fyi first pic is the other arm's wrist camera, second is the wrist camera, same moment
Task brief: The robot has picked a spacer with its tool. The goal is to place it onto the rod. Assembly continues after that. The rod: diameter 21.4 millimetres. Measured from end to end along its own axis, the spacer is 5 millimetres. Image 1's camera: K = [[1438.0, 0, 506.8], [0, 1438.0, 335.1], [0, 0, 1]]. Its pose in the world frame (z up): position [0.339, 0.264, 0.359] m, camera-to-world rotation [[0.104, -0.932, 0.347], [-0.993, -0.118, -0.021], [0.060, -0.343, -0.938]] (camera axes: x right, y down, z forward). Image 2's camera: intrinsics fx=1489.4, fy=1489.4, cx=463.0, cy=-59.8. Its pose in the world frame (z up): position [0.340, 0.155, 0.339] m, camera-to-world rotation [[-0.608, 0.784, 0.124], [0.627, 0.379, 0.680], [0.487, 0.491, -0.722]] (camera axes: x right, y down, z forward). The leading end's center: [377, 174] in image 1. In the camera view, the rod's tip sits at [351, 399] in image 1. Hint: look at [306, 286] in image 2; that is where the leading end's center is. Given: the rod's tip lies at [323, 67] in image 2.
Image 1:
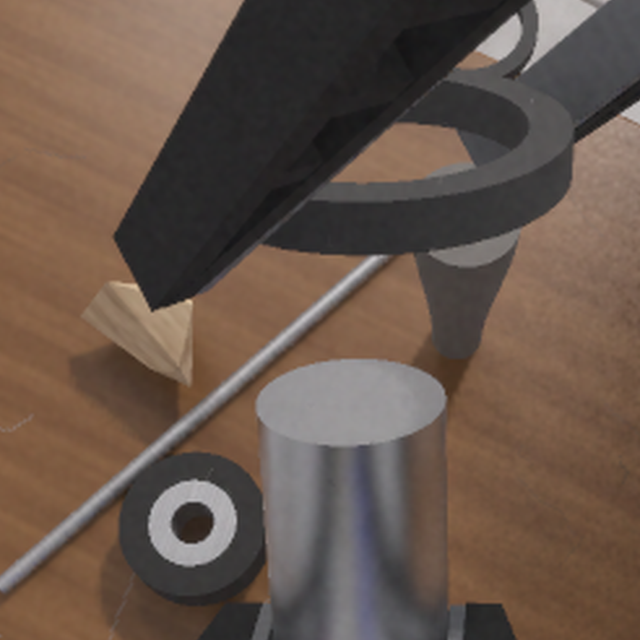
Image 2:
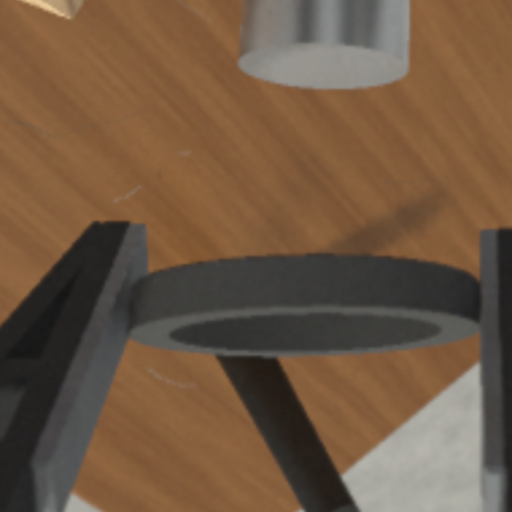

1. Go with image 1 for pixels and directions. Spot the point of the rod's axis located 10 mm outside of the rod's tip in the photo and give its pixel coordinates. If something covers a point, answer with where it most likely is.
[347, 319]
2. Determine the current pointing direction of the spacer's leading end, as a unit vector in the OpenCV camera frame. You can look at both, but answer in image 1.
[0.00, 0.88, 0.47]
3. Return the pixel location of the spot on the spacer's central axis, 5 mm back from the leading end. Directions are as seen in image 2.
[306, 330]
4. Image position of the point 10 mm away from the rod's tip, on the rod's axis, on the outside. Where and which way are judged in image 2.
[319, 145]
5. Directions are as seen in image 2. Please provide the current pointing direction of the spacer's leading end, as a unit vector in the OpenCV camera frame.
[-0.03, -0.92, 0.38]
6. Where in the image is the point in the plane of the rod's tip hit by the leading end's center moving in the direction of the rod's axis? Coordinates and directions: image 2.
[318, 55]
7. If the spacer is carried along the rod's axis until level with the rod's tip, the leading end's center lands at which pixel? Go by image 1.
[385, 414]
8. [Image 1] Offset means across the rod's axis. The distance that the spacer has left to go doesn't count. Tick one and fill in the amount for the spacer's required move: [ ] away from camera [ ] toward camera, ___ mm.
Away from camera, 3.8 mm
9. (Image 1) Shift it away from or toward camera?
Away
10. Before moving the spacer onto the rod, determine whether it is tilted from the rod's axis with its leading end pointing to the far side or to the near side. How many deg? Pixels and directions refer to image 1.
far side, 3°
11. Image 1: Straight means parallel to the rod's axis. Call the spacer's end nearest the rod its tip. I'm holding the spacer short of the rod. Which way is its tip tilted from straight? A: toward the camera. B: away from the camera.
B
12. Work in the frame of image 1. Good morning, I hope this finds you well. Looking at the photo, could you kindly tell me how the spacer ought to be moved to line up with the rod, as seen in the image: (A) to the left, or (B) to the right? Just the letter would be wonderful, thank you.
A
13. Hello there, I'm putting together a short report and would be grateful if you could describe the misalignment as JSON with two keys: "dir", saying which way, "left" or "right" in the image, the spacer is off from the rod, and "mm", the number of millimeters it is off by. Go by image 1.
{"dir": "right", "mm": 3.7}
